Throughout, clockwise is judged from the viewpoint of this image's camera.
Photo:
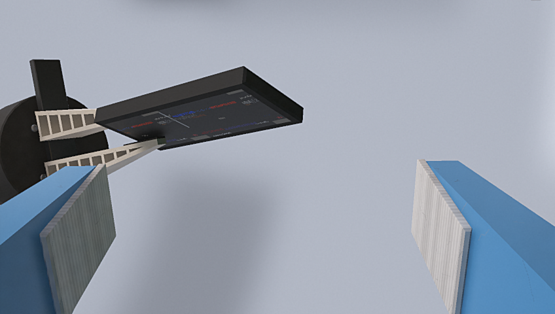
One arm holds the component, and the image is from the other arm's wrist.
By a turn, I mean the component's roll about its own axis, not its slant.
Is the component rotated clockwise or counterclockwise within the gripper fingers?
clockwise
